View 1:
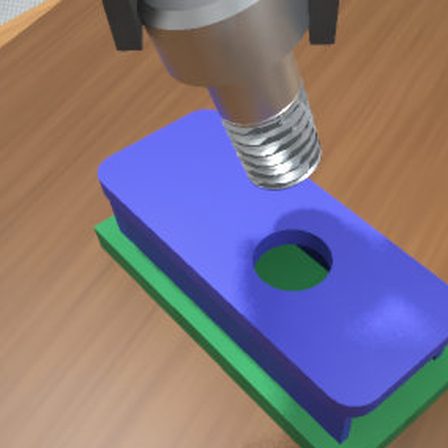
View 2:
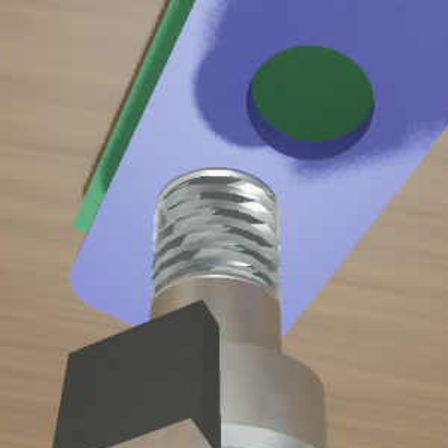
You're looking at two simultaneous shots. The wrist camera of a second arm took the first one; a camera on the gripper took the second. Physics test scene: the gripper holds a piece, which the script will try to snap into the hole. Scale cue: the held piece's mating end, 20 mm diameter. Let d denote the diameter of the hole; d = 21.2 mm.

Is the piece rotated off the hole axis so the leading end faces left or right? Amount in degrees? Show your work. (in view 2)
Leading end at (217, 205)
10 mm back along its center line: (216, 256)
If it were straight, that would be at (206, 245)
The difference has a component of 12.0 px right
At about 6.56 px/mm, that's 12.0 / 6.56 = 1.8 mm
Its tail end leans asin(1.8 / 10) = 10° that way, so its leading end points left
Answer: left, 10°

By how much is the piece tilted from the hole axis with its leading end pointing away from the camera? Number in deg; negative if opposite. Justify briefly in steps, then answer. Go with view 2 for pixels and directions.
If it were straight, the piece would be seen about 38° from end-on
It's seen about 51° from end-on
Its tail end leans 51 - 38 = 13° away from the camera, so its leading end points towards the camera
Answer: -13

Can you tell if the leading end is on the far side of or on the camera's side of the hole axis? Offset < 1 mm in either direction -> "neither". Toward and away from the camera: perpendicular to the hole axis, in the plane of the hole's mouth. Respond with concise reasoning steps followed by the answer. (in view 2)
View 2: leading end at (217, 205), hole at (309, 105)
View 1: leading end at (284, 162), hole at (292, 259)
Let g be the gap along the axis, d the offset away from view 2's camera, and s the offset to the right in view 2
s ≈ -11.0 mm
In view 2 it looks 17.3 mm out along the axis: 0.51 g + 0.86 d + 0.06 s = 17.3
In view 1 it looks -2.5 mm across the axis (right is positive): -0.86 d - 0.51 s = -2.5
Solving: g = 19.3 mm, d = 9.4 mm
Answer: far side

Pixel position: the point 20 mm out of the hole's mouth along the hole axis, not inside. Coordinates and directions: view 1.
(293, 202)

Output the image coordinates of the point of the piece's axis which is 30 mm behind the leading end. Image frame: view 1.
(242, 52)

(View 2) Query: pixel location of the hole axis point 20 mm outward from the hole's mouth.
(296, 174)

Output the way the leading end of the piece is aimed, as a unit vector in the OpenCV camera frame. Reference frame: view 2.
[0.02, -0.87, 0.49]

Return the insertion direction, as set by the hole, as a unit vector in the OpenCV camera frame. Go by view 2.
[0.17, -0.71, 0.68]

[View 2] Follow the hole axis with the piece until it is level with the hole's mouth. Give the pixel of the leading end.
(235, 138)

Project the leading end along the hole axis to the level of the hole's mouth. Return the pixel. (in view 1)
(284, 219)
